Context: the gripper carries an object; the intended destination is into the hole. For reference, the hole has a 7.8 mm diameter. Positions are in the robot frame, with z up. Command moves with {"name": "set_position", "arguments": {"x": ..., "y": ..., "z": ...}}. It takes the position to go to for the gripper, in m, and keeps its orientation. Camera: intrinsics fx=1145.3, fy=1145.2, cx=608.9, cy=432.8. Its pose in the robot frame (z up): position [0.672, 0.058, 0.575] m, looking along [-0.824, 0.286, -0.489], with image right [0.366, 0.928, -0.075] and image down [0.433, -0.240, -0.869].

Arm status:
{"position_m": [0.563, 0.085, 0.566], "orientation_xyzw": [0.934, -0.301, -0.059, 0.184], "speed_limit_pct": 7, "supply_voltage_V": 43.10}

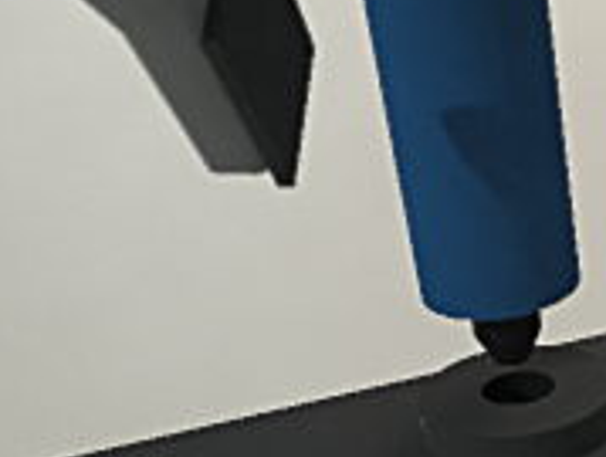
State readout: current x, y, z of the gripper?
[0.563, 0.085, 0.566]

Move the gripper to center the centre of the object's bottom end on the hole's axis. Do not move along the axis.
{"name": "set_position", "arguments": {"x": 0.567, "y": 0.084, "z": 0.566}}
